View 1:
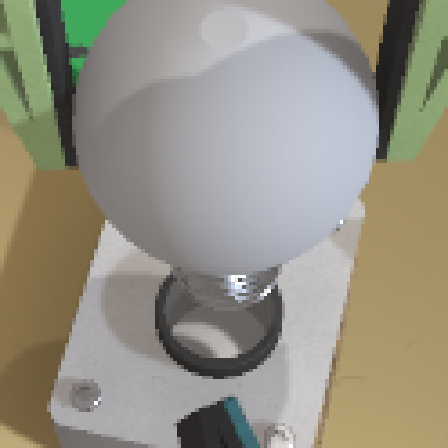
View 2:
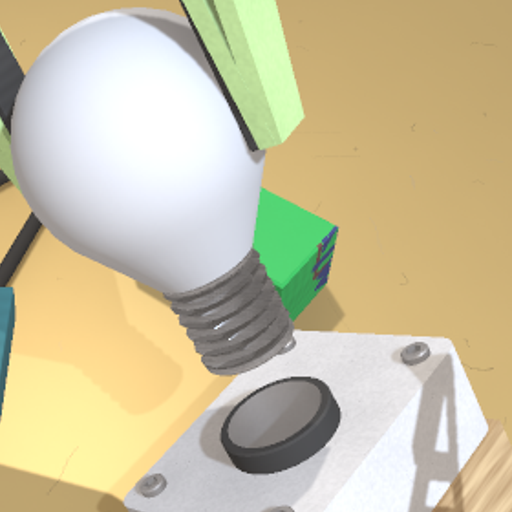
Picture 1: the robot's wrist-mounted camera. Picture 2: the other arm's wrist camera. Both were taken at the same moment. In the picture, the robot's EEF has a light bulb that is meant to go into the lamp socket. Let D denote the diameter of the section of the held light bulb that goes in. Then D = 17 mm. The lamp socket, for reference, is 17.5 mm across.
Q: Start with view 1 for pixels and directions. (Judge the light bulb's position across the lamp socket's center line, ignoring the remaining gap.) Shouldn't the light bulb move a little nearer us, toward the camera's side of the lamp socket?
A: Yes
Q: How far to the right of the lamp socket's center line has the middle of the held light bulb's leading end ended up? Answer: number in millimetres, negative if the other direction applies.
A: 1
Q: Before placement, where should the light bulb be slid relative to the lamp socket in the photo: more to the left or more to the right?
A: It should be slid more to the left.
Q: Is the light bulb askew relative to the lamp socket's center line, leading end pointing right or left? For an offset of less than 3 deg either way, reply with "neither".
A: neither
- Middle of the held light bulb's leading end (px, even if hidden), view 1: (227, 263)
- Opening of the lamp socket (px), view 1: (219, 308)
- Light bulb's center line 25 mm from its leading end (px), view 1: (226, 180)
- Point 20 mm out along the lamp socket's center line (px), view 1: (219, 253)
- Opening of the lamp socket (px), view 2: (273, 413)
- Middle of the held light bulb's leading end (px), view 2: (250, 346)
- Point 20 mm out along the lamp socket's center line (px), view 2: (223, 321)
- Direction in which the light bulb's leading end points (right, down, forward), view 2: [0.46, 0.80, 0.39]
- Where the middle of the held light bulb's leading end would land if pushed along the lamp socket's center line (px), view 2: (282, 407)
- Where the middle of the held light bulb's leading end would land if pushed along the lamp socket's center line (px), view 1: (226, 300)
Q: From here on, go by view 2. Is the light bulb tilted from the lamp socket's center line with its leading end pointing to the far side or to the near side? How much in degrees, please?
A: 1 deg to the near side
